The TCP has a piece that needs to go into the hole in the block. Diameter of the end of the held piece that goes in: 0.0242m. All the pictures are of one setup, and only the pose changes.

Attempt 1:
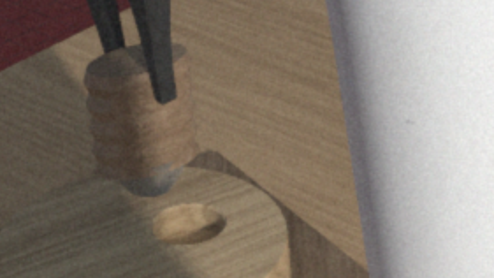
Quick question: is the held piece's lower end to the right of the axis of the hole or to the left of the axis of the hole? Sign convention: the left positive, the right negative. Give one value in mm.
11.8
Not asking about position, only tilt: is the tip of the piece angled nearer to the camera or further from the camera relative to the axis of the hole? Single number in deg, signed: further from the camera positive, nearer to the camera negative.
-2
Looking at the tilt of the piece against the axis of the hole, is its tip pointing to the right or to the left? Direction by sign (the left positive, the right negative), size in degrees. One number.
2
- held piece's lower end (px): (150, 185)
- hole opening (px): (188, 223)
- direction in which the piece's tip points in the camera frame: [-0.02, 0.83, 0.56]

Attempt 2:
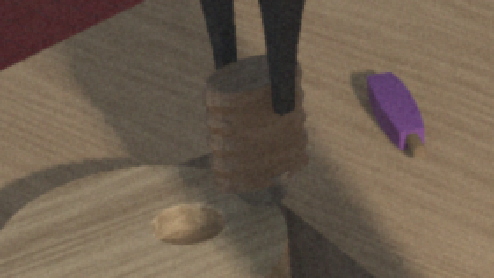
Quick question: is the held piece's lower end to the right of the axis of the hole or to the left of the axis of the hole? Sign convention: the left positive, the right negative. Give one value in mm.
-28.1
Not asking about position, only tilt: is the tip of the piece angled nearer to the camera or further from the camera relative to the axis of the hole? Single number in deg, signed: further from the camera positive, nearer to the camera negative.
0
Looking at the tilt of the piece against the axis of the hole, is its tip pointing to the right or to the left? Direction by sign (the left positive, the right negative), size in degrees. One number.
0
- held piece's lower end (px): (263, 194)
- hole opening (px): (188, 223)
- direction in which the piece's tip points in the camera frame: [0.00, 0.81, 0.59]

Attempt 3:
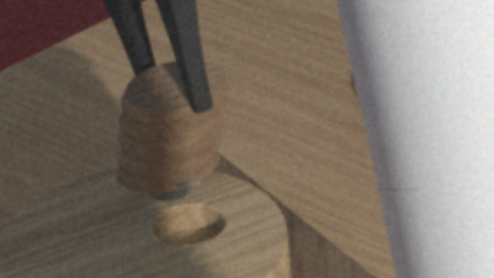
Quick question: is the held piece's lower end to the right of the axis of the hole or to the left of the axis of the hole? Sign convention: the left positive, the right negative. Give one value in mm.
6.2
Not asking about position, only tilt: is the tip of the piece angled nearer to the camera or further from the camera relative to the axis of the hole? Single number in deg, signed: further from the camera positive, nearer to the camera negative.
16
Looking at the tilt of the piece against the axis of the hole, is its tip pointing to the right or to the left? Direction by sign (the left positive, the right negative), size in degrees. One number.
9
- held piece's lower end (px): (166, 185)
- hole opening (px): (188, 223)
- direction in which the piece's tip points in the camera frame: [-0.21, 0.63, 0.75]

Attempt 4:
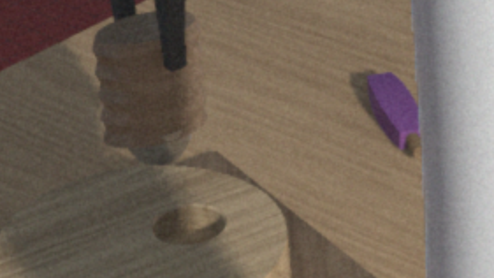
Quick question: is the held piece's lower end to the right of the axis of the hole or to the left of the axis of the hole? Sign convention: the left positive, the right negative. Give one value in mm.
7.2
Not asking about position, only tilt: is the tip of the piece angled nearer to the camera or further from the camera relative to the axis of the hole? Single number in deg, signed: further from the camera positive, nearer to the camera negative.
-2
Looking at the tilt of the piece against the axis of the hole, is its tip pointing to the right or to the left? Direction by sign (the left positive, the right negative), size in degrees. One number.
1
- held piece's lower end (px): (159, 154)
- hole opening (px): (188, 223)
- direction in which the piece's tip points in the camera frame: [-0.02, 0.83, 0.56]

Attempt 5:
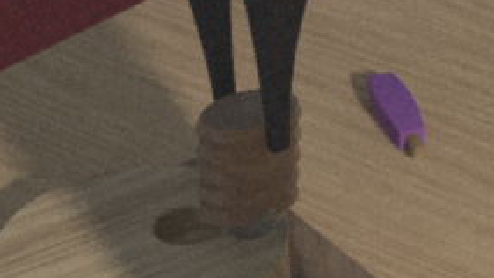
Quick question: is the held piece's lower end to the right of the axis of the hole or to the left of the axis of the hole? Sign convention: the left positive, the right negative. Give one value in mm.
-21.1
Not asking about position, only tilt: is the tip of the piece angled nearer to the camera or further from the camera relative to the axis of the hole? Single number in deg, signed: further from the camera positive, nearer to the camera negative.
4
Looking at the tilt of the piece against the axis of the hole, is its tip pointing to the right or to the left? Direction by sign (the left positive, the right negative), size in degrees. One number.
5
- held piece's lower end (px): (248, 225)
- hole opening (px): (188, 223)
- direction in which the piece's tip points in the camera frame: [-0.11, 0.77, 0.63]

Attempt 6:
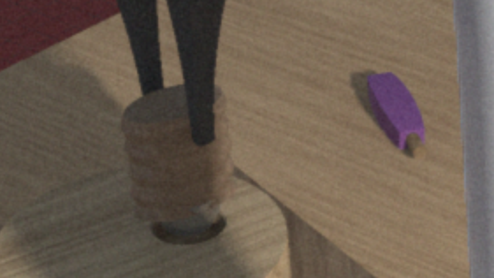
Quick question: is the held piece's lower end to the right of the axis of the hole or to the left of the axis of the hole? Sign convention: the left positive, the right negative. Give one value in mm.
0.0
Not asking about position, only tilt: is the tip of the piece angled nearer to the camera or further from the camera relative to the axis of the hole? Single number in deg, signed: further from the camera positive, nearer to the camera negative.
0
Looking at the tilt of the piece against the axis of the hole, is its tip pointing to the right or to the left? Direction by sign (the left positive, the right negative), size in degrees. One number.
0
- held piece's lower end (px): (188, 223)
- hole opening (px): (188, 223)
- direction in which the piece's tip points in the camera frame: [0.00, 0.81, 0.59]

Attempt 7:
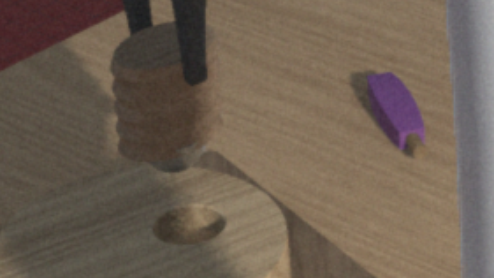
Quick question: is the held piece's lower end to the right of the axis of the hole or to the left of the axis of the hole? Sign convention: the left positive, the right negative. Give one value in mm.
2.6
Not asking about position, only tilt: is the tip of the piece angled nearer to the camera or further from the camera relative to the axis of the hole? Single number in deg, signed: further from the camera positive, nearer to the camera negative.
10
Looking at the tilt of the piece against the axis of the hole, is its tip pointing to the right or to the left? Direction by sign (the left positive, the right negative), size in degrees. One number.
3
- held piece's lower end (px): (172, 157)
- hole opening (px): (188, 223)
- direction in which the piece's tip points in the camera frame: [-0.09, 0.69, 0.72]

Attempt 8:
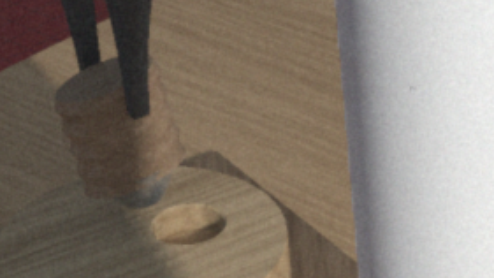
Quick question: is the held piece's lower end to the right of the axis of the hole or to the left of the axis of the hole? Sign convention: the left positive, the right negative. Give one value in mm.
14.6
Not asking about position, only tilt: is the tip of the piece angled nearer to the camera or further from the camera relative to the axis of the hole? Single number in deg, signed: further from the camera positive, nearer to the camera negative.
1
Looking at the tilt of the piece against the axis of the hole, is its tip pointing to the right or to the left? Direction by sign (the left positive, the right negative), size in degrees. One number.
-8
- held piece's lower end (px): (143, 195)
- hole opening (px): (188, 223)
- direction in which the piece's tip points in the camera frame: [0.14, 0.77, 0.62]
